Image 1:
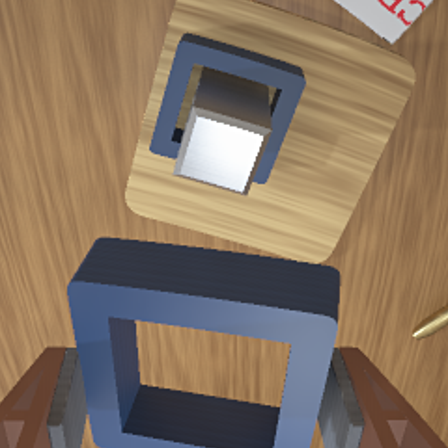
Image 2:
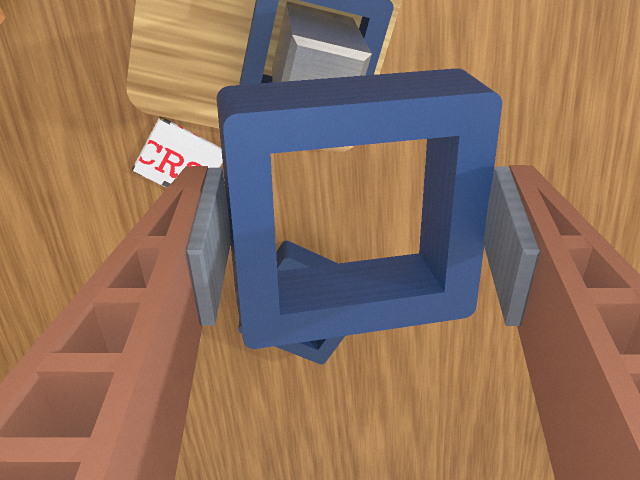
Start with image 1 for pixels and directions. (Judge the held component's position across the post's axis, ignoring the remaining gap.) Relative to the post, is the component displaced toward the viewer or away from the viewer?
Away from the viewer
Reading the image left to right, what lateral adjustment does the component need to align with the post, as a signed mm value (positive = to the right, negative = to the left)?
-2.2 mm
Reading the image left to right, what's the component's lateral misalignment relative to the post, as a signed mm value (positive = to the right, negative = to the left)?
+2.2 mm
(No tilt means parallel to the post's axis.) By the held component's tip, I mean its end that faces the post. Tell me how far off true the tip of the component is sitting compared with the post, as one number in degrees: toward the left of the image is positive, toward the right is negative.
-7°
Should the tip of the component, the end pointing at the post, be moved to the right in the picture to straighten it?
No
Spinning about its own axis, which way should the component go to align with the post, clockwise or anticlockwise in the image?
It should go clockwise.
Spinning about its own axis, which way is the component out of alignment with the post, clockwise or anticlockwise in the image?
It's out anticlockwise.
